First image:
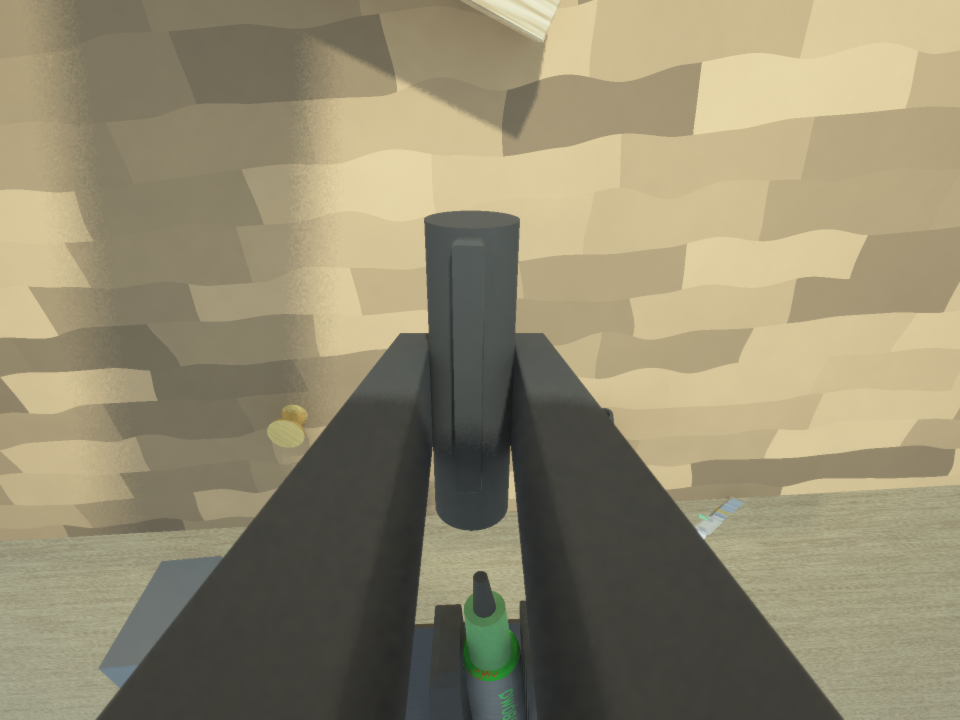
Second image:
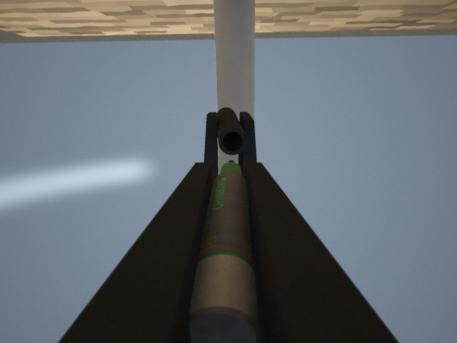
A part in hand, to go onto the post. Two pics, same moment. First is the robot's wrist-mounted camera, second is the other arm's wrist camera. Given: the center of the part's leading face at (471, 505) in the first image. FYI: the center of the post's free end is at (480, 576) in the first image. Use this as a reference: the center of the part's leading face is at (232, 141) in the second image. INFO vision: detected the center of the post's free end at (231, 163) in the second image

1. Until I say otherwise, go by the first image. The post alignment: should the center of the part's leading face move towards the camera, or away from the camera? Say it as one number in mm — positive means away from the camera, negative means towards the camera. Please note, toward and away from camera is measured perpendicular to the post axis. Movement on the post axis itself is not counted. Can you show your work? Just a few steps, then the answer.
The first image: leading end at (471, 505), post at (480, 576)
The second image: leading end at (232, 141), post at (231, 163)
Let g be the gap along the axis, d the offset away from the first image's camera, and s the offset to the right in the first image
s ≈ 0.2 mm
In the first image it looks 11.1 mm out along the axis: 0.66 g + 0.75 d = 11.1
In the second image it looks 8.9 mm out along the axis: 0.39 g + 0.92 d + 0.04 s = 8.9
Solving: g = 11.3 mm, d = 4.9 mm
Final answer: -4.9
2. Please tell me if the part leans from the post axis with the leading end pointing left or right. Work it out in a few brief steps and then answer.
Leading end at (471, 505)
30 mm back along its center line: (471, 341)
If it were straight, that would be at (449, 342)
The difference has a component of 22.4 px right
At about 7.06 px/mm, that's 22.4 / 7.06 = 3.2 mm
Its back end leans asin(3.2 / 30) = 6° that way, so its leading end points left
Final answer: left
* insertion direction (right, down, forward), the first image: [0.10, 0.89, 0.44]
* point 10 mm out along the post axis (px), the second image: (232, 153)
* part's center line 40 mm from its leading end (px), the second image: (226, 120)
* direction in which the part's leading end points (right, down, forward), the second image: [0.07, 0.42, -0.90]
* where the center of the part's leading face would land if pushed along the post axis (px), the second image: (232, 151)
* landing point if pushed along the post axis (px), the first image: (478, 554)
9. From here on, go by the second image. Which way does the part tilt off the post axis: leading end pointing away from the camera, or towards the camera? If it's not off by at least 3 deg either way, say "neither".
neither
